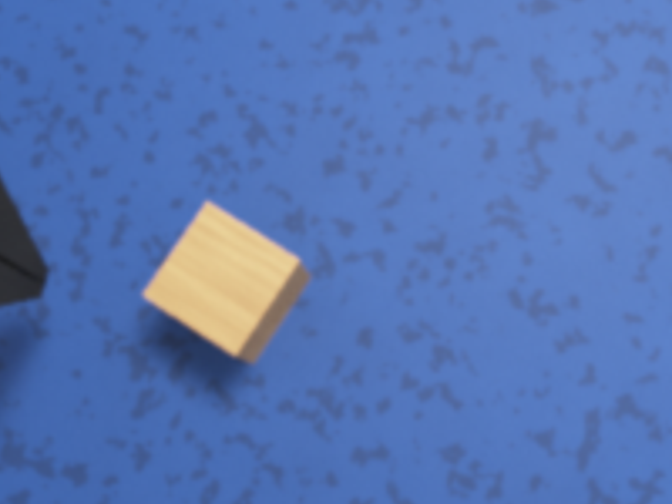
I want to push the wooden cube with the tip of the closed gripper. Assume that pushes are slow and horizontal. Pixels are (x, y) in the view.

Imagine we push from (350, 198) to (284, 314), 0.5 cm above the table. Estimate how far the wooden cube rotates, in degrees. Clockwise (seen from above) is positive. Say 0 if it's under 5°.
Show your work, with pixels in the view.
In the view, it goes mostly down.
The center of mass is at (231, 285). Projected to the push's height, it's at (237, 290).
The push's line passes right of the center of mass.
Pushing down, right of the center of mass, turns it clockwise.
Answer: 45
